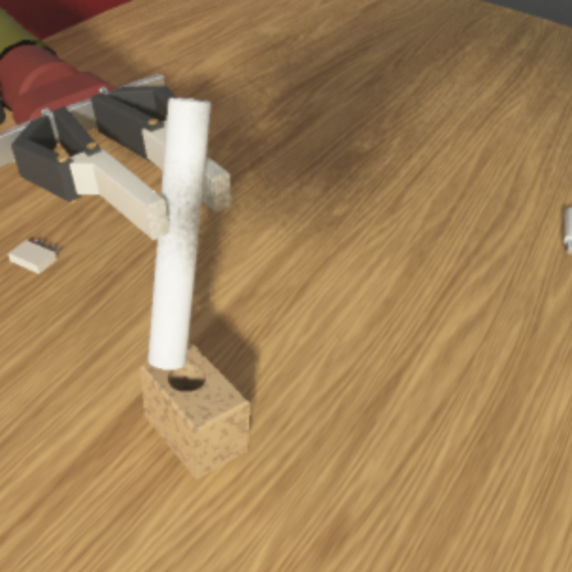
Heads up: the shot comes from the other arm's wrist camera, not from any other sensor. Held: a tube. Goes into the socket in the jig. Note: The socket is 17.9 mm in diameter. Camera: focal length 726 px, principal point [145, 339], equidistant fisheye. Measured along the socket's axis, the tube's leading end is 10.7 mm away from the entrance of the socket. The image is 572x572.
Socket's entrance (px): [186, 377]
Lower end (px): [166, 361]
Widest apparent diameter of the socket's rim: 38 px
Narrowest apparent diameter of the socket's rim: 28 px
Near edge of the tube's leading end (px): [168, 369]
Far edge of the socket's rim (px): [185, 363]
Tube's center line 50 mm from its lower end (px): [176, 254]
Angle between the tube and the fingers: 79°
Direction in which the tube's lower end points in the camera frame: [-0.07, 0.92, 0.39]
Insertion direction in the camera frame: [0.06, 0.72, 0.69]
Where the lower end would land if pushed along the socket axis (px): [167, 377]

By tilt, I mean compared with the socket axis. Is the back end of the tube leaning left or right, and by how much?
Right, 8°

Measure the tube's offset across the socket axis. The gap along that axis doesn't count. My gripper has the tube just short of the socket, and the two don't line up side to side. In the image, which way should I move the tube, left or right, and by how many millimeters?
Right, 8.6 mm

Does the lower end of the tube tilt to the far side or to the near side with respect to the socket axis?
Near side

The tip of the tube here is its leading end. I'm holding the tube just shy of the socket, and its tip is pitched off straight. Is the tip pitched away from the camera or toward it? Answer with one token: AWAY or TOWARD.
TOWARD
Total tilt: 22°
